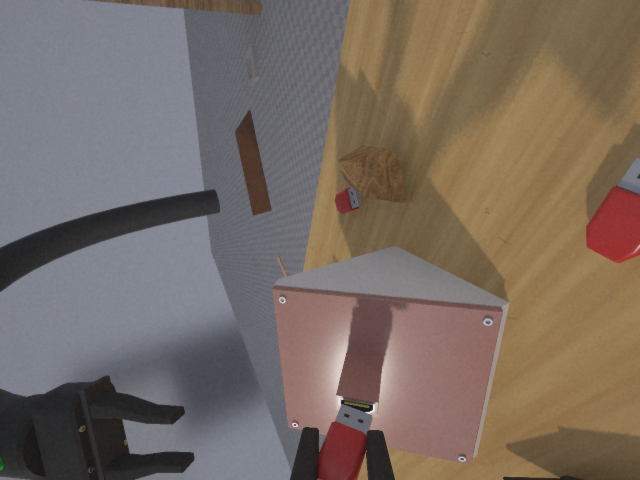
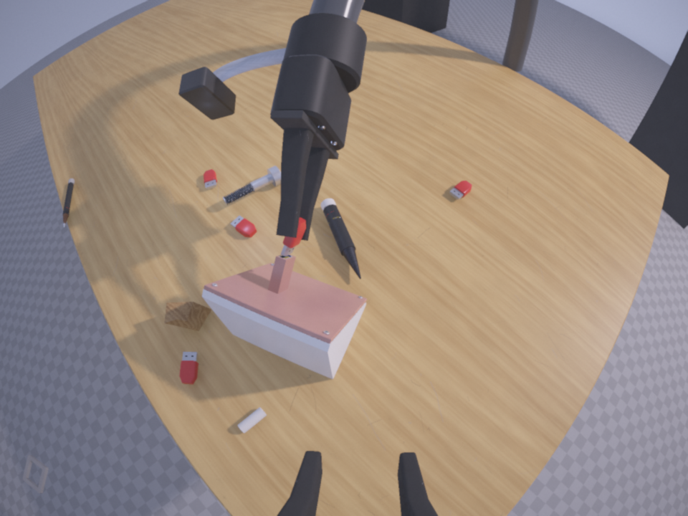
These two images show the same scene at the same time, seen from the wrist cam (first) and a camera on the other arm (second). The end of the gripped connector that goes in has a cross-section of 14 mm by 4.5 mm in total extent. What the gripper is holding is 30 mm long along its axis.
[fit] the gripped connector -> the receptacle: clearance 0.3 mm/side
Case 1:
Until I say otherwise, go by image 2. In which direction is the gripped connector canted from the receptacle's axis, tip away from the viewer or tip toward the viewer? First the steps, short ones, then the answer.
If it were straight, the gripped connector would be seen about 76° from end-on
It's seen about 61° from end-on
Its rear end leans 76 - 61 = 15° toward the viewer, so its tip points away from the viewer
Answer: Away
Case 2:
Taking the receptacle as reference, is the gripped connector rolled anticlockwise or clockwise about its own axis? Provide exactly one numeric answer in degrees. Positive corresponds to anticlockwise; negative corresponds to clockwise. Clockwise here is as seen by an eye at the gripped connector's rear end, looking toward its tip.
0
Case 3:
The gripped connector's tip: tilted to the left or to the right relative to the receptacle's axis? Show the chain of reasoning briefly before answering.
Tip at (287, 253)
20 mm back along its center line: (295, 231)
If it were straight, that would be at (293, 228)
The difference has a component of 2.9 px to the right
At about 1.31 px/mm, that's 2.9 / 1.31 = 2.2 mm
Its rear end leans asin(2.2 / 20) = 6° that way, so its tip points to the left
Answer: Left
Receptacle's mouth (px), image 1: (356, 406)
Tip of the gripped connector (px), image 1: (357, 411)
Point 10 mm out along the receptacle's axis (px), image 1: (353, 426)
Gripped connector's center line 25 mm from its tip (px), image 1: (335, 473)
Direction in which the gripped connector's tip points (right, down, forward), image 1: [0.41, -0.53, 0.74]
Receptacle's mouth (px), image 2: (286, 256)
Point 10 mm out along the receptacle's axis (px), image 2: (289, 244)
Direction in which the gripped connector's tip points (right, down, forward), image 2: [-0.39, 0.80, 0.45]
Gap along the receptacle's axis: 2.7 mm
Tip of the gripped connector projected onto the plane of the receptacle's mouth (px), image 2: (286, 256)
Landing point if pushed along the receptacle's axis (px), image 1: (358, 406)
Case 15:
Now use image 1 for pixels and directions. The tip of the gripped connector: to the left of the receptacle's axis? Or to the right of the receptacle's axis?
Right
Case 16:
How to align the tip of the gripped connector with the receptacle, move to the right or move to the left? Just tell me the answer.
Left
